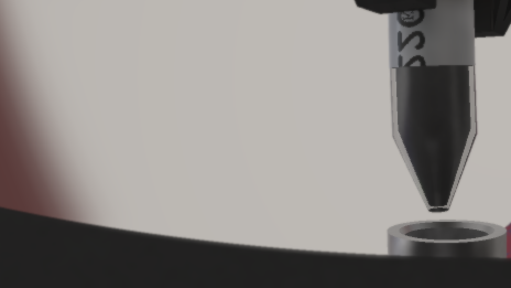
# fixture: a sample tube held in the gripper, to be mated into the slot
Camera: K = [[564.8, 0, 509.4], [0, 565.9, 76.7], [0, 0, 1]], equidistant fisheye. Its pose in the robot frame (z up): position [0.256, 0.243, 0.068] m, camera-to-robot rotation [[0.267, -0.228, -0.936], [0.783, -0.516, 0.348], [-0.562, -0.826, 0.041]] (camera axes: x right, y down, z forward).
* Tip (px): [438, 209]
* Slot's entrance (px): [446, 230]
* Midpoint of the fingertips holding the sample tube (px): [438, 22]
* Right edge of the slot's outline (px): [489, 229]
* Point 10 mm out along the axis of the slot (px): [446, 169]
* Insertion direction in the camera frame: [0.00, 1.00, -0.08]
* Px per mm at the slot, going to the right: 6.1
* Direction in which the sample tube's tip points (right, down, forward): [0.03, 1.00, 0.00]
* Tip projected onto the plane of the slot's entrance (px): [438, 242]
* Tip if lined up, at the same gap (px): [446, 200]
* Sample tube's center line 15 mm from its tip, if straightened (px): [438, 107]

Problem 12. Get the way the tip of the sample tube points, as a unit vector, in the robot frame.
[-0.22, -0.49, -0.84]

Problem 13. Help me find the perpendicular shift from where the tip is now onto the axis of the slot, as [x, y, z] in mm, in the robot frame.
[-9.2, 3.1, -0.3]

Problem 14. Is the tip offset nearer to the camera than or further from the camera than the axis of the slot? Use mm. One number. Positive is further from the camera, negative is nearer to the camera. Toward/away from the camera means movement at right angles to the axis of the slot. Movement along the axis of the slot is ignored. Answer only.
-10

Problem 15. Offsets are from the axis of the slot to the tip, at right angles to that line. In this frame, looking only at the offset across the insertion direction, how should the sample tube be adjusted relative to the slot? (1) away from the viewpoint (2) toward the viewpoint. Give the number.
1

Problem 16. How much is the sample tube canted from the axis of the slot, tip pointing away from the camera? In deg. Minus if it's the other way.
4

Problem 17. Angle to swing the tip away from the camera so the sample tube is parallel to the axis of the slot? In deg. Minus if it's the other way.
-4

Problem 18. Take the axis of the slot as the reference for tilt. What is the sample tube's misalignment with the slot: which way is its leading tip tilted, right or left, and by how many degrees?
Right, 2 degrees

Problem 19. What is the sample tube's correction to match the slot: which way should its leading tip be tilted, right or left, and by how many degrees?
Left, 2 degrees

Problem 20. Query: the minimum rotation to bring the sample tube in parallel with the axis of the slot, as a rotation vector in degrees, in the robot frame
[-3, -3, 2]
